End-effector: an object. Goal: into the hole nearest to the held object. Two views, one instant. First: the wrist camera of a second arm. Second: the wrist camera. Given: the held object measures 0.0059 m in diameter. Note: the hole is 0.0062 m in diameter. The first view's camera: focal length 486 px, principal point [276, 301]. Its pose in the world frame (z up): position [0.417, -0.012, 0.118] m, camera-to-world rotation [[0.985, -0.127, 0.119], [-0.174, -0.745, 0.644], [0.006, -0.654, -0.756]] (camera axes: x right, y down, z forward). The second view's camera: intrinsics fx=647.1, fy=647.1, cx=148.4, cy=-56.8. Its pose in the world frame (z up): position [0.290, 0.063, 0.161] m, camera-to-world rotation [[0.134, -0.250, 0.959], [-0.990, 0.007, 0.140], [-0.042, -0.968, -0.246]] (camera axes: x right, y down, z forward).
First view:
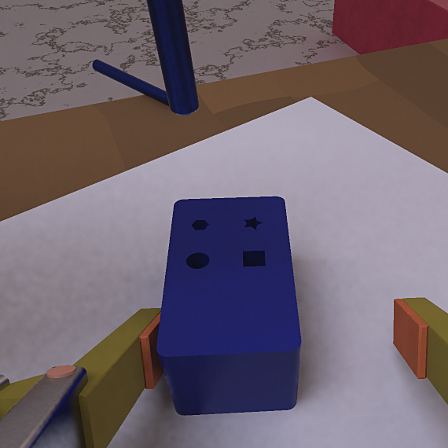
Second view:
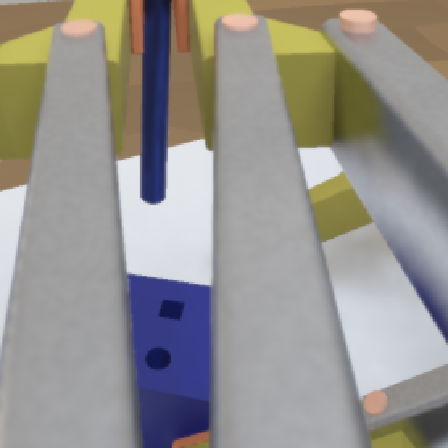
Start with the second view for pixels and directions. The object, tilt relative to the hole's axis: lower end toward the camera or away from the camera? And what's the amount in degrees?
away, 3 deg

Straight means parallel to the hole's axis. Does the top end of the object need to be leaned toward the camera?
No

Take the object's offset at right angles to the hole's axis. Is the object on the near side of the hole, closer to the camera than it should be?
No

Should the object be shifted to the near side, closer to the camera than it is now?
Yes

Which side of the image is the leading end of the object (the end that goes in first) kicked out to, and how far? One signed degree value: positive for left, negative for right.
3°

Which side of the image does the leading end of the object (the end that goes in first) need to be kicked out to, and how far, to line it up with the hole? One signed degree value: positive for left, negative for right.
-3°

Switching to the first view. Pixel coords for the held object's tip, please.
[185, 109]

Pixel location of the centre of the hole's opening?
[197, 260]

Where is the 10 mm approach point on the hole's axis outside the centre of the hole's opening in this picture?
[193, 231]

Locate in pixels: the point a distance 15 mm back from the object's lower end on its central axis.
[170, 31]

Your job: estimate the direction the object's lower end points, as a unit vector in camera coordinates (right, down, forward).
[0.02, 0.60, 0.80]

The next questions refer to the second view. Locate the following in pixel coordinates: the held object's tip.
[152, 198]

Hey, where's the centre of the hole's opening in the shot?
[158, 358]

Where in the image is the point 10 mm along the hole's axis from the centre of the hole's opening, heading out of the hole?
[156, 323]

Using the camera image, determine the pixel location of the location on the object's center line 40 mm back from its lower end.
[156, 35]

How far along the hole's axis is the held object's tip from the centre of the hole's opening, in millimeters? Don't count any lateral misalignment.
42 mm

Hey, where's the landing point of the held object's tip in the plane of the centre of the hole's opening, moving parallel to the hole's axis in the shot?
[159, 350]

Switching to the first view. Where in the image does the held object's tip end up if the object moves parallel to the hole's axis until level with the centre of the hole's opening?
[206, 259]
